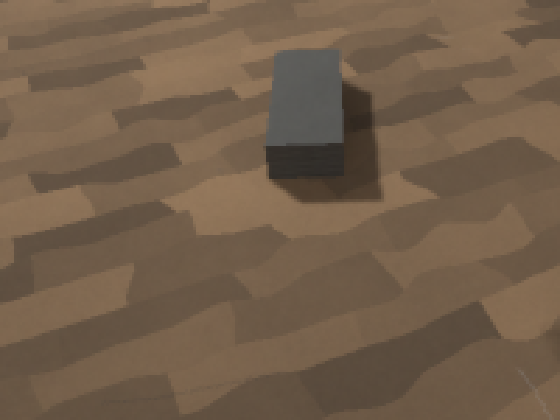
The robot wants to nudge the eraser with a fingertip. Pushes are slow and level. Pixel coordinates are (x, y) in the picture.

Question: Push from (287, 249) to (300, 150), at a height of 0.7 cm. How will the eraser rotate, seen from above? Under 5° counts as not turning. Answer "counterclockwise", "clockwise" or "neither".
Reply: neither
